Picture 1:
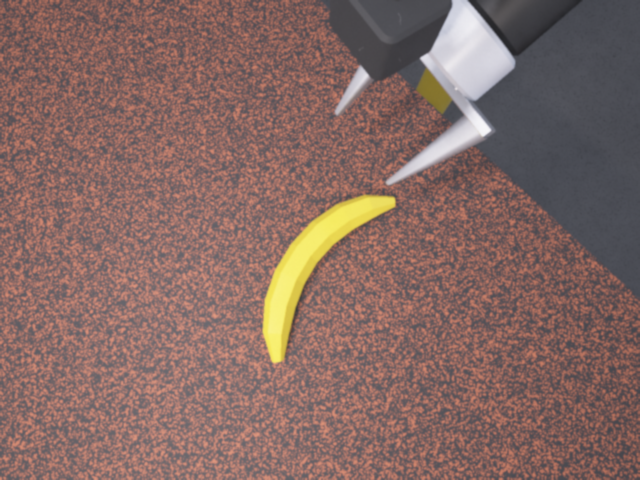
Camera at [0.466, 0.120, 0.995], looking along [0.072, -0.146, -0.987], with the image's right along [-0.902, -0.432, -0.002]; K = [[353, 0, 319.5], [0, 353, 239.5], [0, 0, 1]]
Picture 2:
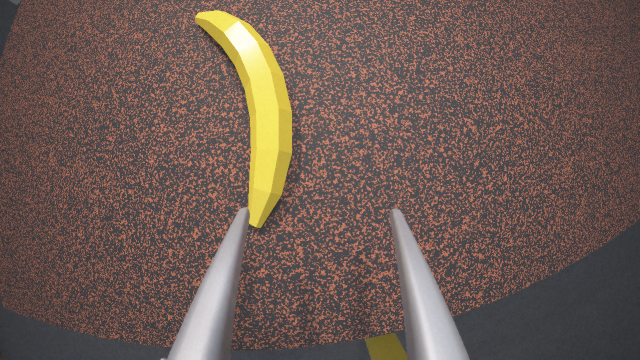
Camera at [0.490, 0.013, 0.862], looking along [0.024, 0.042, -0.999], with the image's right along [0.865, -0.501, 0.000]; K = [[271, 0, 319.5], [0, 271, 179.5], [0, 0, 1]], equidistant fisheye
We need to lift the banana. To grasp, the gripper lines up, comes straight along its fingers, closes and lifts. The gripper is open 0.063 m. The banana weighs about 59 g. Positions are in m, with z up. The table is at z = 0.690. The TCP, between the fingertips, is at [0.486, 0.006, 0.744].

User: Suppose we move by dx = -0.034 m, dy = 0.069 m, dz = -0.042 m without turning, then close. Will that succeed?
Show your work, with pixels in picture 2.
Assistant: Open fingertips: [176, 139] and [266, 136]
Their height above the table: 0.012 m
Way in: a finger hits the banana at [265, 159].
Answer: No

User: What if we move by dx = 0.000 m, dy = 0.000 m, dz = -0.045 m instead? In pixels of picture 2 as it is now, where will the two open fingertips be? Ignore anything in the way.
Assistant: [268, 206] and [371, 207]

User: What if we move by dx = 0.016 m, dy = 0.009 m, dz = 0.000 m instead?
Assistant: [270, 176] and [410, 177]

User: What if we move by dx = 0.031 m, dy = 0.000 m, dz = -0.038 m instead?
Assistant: [311, 180] and [416, 181]

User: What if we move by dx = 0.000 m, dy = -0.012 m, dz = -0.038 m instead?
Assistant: [276, 224] and [383, 224]

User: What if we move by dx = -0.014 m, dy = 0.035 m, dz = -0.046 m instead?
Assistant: [223, 168] and [323, 168]

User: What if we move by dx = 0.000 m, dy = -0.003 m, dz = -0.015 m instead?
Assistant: [260, 214] and [385, 215]

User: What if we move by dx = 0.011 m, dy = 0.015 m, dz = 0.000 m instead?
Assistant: [253, 169] and [393, 170]

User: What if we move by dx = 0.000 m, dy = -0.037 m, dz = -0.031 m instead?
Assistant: [297, 265] and [406, 263]
